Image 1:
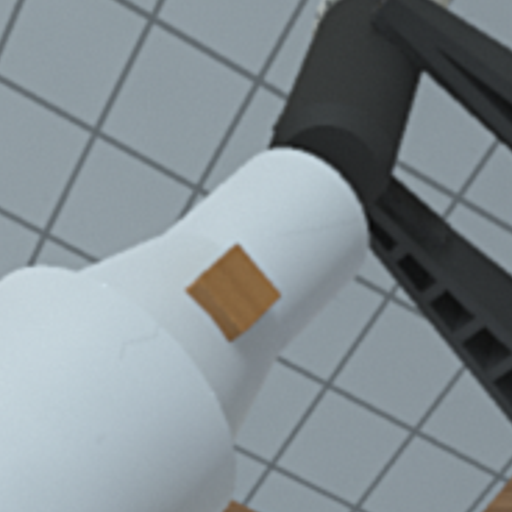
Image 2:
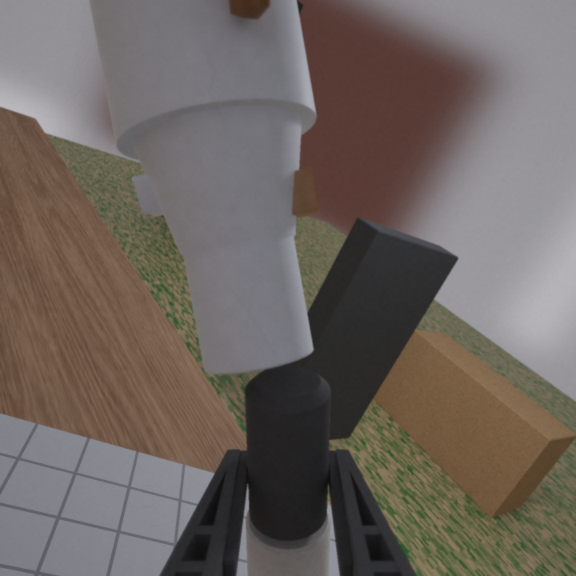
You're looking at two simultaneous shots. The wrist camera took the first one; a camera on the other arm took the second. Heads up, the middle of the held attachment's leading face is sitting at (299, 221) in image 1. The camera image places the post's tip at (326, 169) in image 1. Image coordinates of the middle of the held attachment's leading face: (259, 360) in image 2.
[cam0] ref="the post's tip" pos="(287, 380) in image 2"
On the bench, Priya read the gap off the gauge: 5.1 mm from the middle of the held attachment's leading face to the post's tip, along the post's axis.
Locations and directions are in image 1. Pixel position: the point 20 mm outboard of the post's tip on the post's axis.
(293, 262)

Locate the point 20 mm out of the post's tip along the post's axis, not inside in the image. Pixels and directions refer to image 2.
(287, 284)

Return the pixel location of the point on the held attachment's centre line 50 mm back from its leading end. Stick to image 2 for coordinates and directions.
(212, 100)

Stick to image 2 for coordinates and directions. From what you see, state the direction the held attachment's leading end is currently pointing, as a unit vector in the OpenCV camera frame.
[0.17, 0.98, 0.04]

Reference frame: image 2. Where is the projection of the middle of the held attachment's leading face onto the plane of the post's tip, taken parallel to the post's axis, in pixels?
(259, 383)

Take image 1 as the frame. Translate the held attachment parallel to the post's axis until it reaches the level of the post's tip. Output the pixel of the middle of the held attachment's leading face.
(307, 199)

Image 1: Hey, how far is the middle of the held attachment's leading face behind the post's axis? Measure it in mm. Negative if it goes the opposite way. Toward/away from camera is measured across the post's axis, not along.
5

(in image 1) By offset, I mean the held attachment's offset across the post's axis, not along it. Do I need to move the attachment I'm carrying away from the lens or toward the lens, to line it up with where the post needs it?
I need to move it toward the lens.

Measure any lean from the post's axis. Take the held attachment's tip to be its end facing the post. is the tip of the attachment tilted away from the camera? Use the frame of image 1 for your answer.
no

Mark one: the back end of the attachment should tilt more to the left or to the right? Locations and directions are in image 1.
right

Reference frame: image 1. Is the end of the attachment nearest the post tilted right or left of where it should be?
right

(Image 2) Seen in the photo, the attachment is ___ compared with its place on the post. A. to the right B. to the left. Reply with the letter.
B

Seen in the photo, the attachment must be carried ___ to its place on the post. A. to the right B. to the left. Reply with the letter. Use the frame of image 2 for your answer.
A
